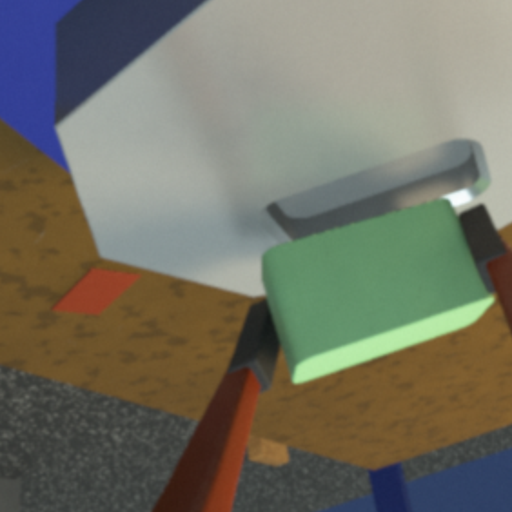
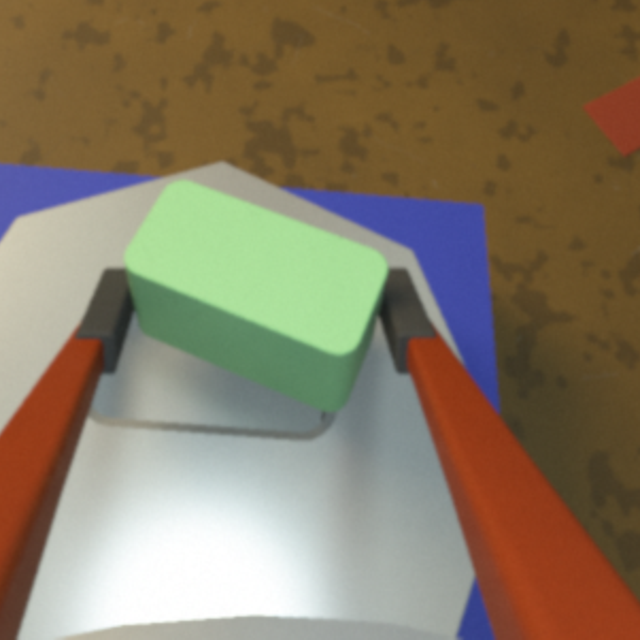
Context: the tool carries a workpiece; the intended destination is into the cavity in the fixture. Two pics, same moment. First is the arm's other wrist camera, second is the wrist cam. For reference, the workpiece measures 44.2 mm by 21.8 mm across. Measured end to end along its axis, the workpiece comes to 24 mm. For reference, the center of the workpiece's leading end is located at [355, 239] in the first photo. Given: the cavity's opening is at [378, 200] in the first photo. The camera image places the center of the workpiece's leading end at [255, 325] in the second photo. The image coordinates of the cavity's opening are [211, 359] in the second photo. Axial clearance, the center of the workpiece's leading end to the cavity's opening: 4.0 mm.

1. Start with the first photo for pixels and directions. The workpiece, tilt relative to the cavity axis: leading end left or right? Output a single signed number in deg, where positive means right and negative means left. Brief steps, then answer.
Leading end at [355, 239]
20 mm back along its center line: [386, 322]
If it were straight, that would be at [375, 321]
The difference has a component of 9.7 px right
At about 4.67 px/mm, that's 9.7 / 4.67 = 2.1 mm
Its back end leans asin(2.1 / 20) = 6° that way, so its leading end points left
Answer: -6
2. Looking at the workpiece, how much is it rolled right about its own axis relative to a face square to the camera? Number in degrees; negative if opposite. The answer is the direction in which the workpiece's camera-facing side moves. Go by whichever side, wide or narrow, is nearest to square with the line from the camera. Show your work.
Across its leading end, its midline runs from [261, 266] to [443, 213]
Square to the camera, that would run from [263, 273] to [445, 204]
So it's rolled about 14° right
Answer: 14
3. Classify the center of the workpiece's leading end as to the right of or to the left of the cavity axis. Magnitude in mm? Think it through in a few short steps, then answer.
Leading end at [355, 239], cavity at [378, 200]
Gap along the axis ≈ 4.0 mm
Pushed straight in, it lands at [351, 223]
Its miss has a component of 31.6 px left
Scale that way ≈ 4.42 px/mm
Offset = 31.6 / 4.42 = 7.1 mm
Answer: Left, 7.1 mm
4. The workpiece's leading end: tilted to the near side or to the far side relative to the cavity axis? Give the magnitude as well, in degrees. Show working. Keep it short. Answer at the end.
If it were straight, the workpiece would be seen about 63° from end-on
It's seen about 72° from end-on
Its back end leans 72 - 63 = 9° to the far side, so its leading end points to the near side
Answer: Near side, 9°
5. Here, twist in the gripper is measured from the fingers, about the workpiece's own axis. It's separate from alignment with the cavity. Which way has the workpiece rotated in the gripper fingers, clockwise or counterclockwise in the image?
Clockwise
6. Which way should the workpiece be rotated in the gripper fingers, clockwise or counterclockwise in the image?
Counterclockwise
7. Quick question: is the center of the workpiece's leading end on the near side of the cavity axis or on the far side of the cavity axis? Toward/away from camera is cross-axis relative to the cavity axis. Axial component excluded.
Far side
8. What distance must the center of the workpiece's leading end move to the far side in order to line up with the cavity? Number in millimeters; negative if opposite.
-7.4
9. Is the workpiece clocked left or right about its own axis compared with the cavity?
Right
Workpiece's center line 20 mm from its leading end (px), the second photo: [255, 273]
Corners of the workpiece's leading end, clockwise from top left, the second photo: [181, 243], [379, 320], [341, 419], [131, 329]
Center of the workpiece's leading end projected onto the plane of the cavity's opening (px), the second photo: [254, 331]
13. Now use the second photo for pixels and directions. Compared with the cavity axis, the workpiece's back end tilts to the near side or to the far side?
Far side
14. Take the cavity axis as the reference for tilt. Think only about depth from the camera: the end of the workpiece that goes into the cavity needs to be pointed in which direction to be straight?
Away from the camera
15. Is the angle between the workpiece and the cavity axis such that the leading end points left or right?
Right
